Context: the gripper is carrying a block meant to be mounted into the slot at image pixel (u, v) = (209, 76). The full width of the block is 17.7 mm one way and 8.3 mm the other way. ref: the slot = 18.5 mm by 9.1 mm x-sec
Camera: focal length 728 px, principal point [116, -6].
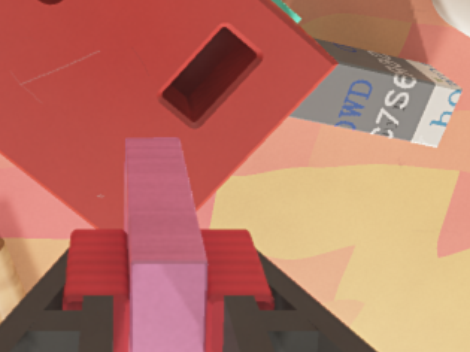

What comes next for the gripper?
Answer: Twist the block 40.8° clockwise, as seen from its rear end. Shift the block 14 mm right and 6 mm towards the camera. Then slide it straight in.
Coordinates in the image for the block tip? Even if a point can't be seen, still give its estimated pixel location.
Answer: [151, 190]
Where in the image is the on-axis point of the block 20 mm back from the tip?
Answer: [160, 265]
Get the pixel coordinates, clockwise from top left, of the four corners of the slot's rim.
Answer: [224, 26], [260, 56], [195, 125], [159, 96]
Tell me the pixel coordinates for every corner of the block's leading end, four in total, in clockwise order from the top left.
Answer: [124, 136], [179, 136], [177, 242], [124, 242]
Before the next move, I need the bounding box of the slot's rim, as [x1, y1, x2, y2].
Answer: [159, 26, 260, 125]
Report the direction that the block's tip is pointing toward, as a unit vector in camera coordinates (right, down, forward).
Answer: [-0.01, -0.21, 0.98]
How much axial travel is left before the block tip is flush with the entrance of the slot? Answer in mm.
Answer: 30 mm
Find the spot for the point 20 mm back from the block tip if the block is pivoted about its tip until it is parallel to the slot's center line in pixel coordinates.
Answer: [159, 263]
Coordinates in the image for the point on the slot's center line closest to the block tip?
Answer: [234, 136]
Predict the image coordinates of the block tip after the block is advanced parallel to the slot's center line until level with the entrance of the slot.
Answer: [144, 120]
